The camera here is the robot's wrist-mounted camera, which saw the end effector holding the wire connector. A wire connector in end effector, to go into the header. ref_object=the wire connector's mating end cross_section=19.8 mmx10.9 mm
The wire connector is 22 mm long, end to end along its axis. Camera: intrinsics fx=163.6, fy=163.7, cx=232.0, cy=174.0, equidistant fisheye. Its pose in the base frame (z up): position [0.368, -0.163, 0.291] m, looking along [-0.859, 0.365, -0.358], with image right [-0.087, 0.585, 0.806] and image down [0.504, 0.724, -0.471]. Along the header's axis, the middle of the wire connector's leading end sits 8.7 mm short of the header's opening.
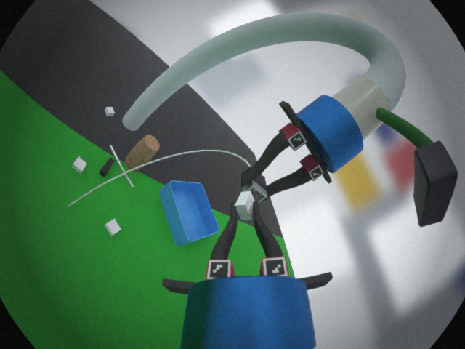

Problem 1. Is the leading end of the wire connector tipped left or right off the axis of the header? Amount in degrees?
Right, 17°
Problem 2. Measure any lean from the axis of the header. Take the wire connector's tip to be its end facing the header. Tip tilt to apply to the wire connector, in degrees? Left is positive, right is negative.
+17°
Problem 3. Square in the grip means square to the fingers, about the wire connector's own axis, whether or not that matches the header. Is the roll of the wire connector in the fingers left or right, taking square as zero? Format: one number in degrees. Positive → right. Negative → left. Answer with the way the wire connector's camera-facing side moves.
-19
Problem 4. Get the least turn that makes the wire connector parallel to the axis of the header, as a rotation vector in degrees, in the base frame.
[2, -13, 12]
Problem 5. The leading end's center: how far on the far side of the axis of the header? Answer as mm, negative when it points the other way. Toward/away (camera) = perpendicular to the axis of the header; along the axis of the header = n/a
-4.6
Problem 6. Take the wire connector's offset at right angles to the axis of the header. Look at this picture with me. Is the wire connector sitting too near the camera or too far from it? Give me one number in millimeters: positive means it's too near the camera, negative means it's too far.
+4.6 mm
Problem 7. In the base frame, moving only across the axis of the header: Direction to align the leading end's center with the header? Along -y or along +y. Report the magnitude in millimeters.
+y, 7.4 mm
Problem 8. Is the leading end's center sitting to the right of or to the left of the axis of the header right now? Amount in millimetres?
Left, 7.2 mm
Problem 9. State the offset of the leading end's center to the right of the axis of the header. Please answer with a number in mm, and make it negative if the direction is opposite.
-7.2
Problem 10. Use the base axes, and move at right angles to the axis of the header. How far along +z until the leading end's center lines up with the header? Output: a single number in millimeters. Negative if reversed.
4.1
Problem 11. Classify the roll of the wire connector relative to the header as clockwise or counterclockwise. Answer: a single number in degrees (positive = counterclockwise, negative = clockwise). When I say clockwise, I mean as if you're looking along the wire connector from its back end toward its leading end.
-23
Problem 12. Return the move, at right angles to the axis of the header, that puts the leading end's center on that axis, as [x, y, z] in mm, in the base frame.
[-0.8, 7.4, 4.1]
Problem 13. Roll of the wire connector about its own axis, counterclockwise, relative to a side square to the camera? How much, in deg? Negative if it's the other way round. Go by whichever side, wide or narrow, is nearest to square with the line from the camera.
35
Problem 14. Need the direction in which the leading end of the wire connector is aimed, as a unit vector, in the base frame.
[-0.96, 0.08, 0.26]
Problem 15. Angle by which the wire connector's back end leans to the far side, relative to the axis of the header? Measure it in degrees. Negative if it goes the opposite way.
-4
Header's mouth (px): [255, 195]
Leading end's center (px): [249, 198]
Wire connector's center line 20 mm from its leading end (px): [243, 211]
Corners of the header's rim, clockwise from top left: [245, 193], [252, 187], [264, 197], [257, 202]
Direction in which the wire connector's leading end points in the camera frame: [0.34, -0.55, 0.76]
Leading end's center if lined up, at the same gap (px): [255, 200]
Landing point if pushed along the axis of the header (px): [248, 192]
